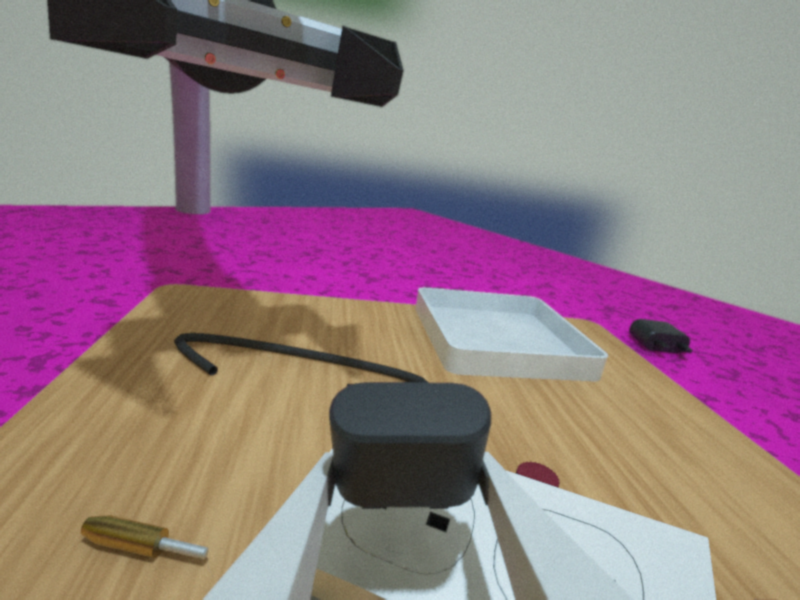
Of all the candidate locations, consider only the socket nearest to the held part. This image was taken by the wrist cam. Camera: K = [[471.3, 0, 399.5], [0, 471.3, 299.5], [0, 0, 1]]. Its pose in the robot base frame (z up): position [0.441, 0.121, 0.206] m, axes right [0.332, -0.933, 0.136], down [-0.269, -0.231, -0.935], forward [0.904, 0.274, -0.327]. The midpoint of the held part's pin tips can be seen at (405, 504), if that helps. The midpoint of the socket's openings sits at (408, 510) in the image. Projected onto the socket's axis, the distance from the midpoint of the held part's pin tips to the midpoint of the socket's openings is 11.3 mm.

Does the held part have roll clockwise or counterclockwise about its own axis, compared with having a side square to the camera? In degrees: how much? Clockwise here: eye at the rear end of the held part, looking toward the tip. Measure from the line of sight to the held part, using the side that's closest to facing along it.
4° counterclockwise
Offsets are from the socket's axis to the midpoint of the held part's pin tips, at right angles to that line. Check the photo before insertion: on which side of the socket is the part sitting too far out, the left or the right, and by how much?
The left, 1 mm
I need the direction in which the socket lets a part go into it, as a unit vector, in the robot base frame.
[0.34, 0.00, -0.94]
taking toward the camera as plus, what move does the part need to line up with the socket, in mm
-4 mm
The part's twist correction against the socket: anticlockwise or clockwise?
The twist correction is clockwise.
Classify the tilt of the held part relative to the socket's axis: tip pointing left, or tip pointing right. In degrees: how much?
1° left
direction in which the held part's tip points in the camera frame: [-0.02, 0.79, 0.61]
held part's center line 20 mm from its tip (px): (407, 469)
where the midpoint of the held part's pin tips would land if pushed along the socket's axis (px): (404, 521)
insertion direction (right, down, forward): [-0.01, 0.79, 0.62]
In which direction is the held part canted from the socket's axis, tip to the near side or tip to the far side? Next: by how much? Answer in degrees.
1° to the near side
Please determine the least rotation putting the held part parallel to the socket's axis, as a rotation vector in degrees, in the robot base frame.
[0, -1, 0]
